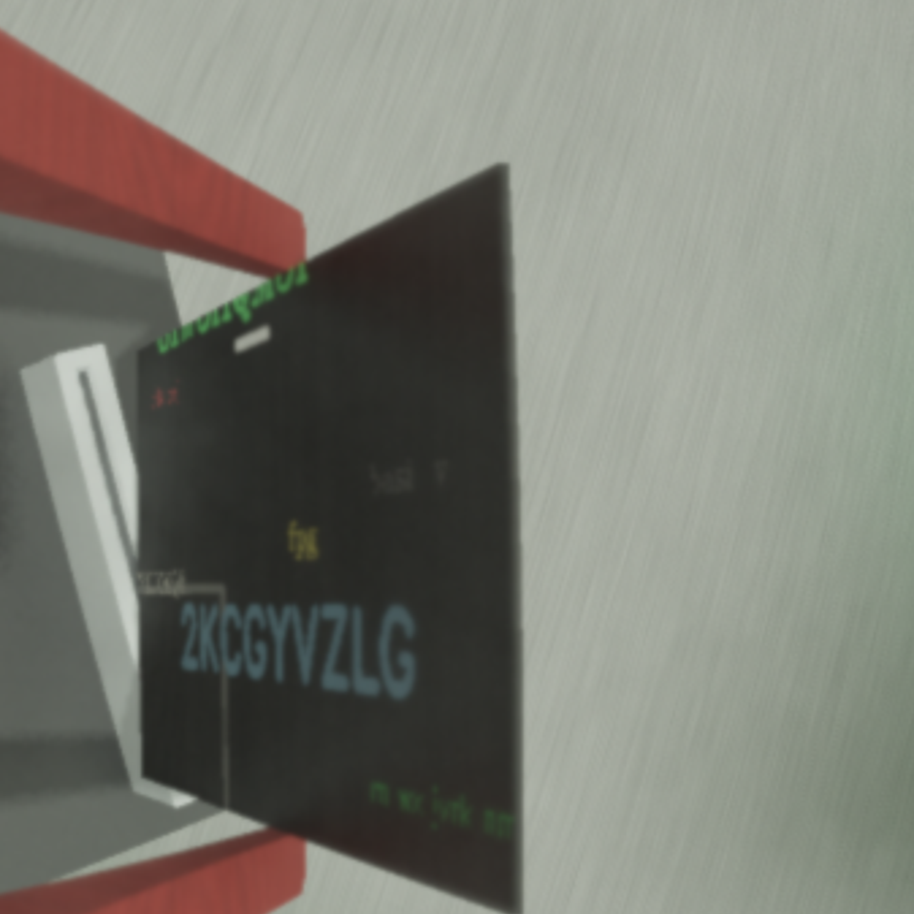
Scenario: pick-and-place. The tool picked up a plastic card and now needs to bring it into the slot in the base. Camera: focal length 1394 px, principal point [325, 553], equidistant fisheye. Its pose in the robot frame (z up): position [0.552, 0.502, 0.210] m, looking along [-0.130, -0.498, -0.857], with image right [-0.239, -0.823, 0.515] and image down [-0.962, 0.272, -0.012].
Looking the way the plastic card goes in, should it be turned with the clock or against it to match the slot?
Against it

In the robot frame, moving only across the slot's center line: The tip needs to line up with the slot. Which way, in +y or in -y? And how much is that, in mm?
+y, 0.1 mm

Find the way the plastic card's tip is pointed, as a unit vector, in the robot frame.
[-0.04, -0.09, -0.99]

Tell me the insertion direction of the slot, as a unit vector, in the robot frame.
[0.00, 0.00, -1.00]

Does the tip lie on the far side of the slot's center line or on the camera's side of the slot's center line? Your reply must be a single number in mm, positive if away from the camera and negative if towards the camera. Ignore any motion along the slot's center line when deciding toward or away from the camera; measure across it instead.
-0.5

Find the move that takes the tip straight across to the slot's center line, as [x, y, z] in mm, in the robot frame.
[-2.0, 0.1, 0.0]
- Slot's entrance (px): [137, 578]
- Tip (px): [140, 563]
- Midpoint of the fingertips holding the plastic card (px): [291, 553]
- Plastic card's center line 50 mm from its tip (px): [304, 551]
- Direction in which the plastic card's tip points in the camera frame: [-0.43, 0.03, 0.90]
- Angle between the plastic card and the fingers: 55°
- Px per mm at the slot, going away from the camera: 7.2
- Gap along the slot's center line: 1.9 mm
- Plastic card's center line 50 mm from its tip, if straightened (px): [351, 561]
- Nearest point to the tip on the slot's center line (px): [143, 578]
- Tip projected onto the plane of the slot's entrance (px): [134, 563]
